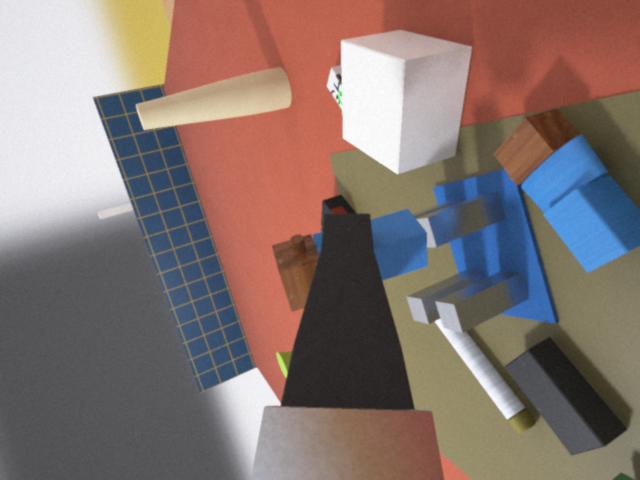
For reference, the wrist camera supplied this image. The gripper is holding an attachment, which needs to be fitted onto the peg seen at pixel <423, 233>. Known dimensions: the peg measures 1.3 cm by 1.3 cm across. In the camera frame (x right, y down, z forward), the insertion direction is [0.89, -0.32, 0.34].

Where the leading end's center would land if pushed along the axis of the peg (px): (443, 227)
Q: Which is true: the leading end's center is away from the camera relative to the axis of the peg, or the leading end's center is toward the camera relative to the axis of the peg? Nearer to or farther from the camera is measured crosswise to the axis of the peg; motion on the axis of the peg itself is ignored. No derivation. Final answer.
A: Toward
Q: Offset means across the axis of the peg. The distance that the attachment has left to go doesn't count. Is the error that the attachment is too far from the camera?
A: No
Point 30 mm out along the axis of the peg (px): (364, 256)
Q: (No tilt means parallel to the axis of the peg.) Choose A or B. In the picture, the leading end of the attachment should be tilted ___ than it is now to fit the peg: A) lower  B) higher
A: B
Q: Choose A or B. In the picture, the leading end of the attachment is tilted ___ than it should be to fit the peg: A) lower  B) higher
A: A
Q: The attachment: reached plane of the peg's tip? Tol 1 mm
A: No
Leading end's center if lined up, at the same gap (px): (398, 242)
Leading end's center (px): (417, 237)
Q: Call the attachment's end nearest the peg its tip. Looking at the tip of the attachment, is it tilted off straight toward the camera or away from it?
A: Toward
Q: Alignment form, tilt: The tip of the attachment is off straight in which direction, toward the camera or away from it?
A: The tip is off straight by 14° toward the camera.
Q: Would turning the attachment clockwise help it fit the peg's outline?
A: No.
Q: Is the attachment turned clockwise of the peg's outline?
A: Yes.
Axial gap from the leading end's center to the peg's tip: 12.9 mm
